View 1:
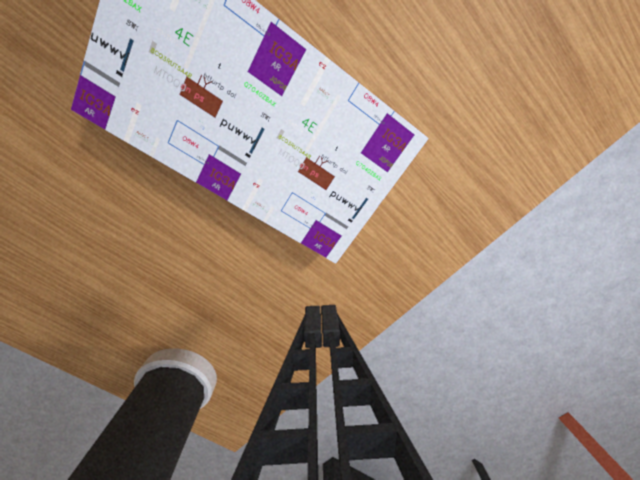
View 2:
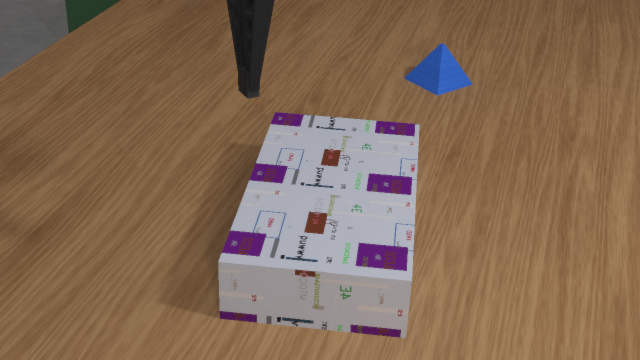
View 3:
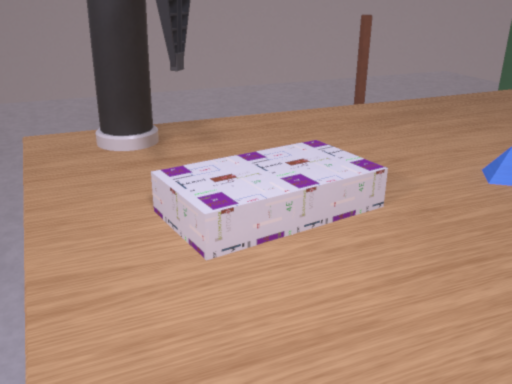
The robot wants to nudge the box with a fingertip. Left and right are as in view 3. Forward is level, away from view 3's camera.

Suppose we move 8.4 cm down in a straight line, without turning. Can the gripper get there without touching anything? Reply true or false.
true
